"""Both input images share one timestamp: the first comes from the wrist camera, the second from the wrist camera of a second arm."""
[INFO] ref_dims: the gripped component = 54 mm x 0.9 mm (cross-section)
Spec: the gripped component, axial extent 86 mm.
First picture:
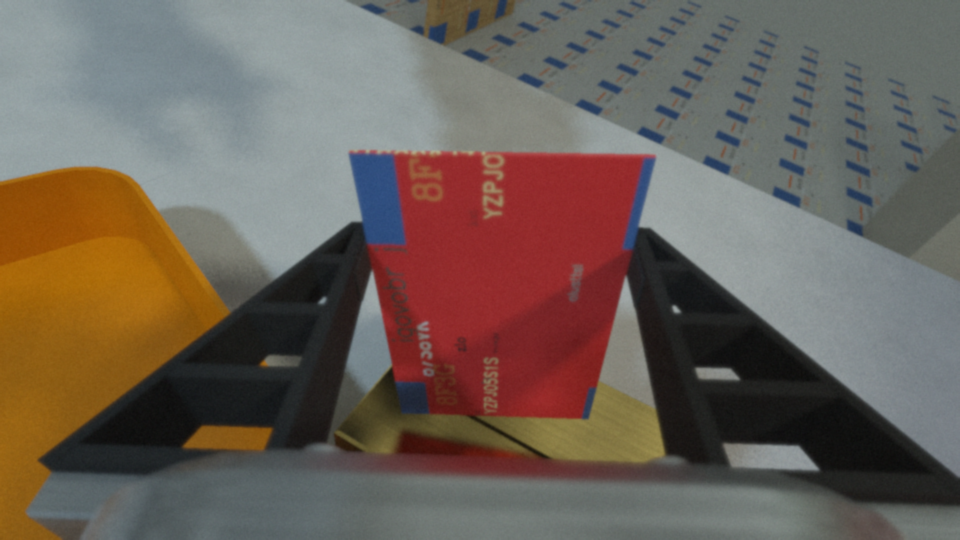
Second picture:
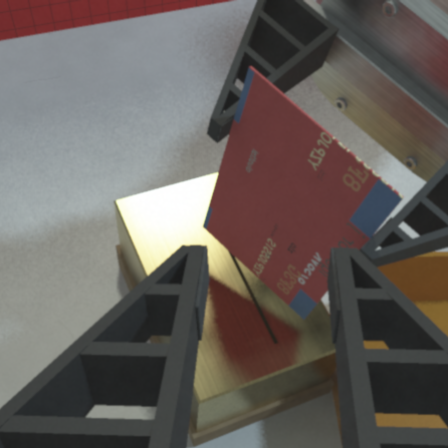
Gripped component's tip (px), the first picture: [494, 415]
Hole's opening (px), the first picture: [491, 427]
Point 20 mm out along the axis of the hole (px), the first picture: [502, 390]
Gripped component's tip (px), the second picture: [253, 272]
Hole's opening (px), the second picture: [247, 285]
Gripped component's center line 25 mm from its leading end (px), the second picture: [268, 241]
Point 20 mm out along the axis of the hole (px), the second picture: [252, 258]
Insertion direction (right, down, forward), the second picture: [-0.10, 0.48, 0.87]
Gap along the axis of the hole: 9.2 mm
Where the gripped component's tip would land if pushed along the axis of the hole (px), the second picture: [250, 284]
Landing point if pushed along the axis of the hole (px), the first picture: [489, 431]
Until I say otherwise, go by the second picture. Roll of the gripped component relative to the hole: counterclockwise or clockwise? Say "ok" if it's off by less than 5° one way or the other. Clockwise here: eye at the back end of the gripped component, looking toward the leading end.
Counterclockwise
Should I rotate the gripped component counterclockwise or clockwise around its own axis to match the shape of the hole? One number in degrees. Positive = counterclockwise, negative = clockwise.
-25
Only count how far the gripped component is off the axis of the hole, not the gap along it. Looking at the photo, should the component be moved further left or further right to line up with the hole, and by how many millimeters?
Further left, 1.1 mm
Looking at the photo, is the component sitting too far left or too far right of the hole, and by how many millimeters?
Too far right, 1.1 mm
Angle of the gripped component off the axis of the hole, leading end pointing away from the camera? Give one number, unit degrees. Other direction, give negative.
4
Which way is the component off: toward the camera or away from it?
Away from the camera, 1.0 mm.
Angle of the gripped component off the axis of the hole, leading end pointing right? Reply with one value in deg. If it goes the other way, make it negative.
-7
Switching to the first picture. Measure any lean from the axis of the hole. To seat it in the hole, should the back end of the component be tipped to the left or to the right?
right
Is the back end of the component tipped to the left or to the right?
left
